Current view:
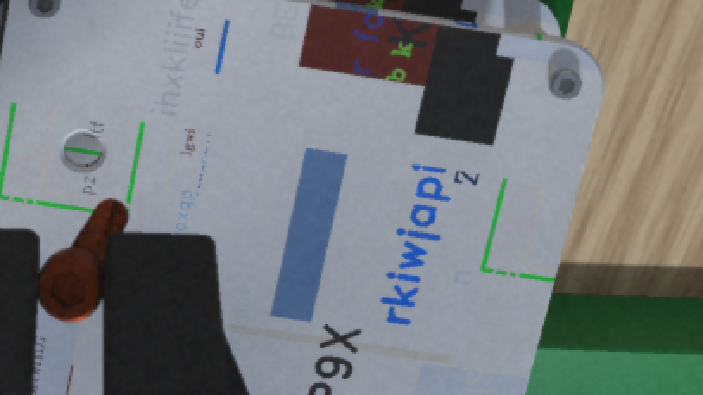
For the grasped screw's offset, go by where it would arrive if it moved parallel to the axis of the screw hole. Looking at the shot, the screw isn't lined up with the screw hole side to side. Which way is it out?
Right
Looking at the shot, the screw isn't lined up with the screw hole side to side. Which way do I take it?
Left
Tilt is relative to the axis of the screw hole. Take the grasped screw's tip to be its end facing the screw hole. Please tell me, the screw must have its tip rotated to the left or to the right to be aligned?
To the left.
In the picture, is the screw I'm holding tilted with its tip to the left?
No
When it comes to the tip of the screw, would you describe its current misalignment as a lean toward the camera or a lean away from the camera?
Away
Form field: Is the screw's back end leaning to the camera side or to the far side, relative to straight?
The back end leans 12° to the camera side.
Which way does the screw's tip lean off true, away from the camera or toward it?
Away
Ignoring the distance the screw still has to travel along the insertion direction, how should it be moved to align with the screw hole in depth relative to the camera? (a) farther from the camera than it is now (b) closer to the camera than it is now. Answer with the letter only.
a
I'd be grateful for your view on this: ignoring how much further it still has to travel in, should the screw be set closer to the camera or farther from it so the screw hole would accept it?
farther
